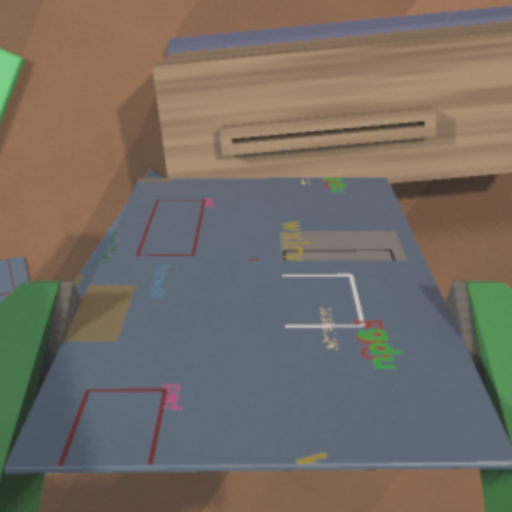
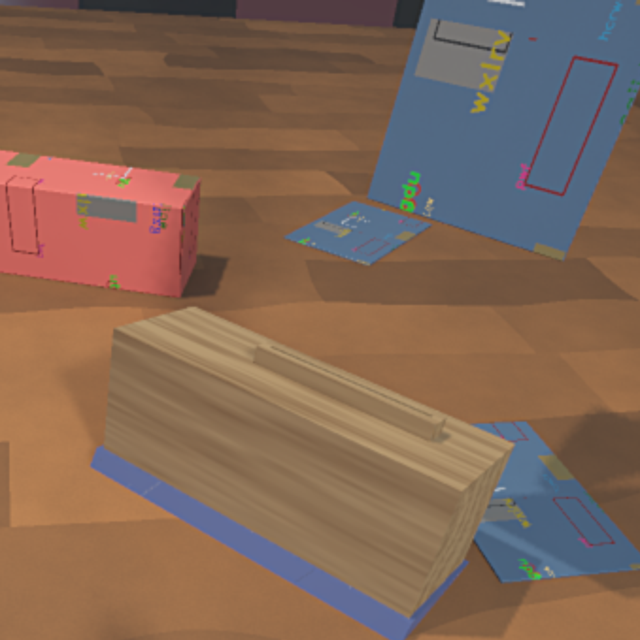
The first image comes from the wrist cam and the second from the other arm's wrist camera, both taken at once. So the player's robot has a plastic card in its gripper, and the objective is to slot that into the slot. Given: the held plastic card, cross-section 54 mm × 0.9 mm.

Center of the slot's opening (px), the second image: x=347, y=379
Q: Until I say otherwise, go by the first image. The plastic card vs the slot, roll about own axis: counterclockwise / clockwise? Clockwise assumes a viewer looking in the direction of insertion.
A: Clockwise
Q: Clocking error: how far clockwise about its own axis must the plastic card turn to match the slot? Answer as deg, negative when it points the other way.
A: -5.3
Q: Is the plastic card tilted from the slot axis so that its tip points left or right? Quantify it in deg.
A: 0.7° left
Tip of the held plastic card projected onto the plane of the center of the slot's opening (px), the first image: x=265, y=135
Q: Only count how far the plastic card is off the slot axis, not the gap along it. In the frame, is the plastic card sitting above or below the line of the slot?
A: Below
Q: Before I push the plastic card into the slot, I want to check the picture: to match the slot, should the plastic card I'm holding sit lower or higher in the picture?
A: higher
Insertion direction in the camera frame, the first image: [0.00, -0.29, 0.96]
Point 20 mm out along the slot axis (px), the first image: x=333, y=148
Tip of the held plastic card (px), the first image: x=263, y=179
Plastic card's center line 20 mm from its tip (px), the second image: x=491, y=136
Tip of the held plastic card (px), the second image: x=458, y=228
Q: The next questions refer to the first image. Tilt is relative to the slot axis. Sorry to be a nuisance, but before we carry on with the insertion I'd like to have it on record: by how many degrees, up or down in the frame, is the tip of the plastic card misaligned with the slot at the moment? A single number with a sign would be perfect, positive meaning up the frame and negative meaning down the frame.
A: +5.5°
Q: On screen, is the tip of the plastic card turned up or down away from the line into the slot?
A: up
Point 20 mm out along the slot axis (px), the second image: x=366, y=312
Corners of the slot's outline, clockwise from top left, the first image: x=233, y=138, x=422, y=121, x=422, y=126, x=234, y=144
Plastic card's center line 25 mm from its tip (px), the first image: x=263, y=227
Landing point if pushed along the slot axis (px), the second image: x=400, y=403
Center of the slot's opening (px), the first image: x=328, y=132
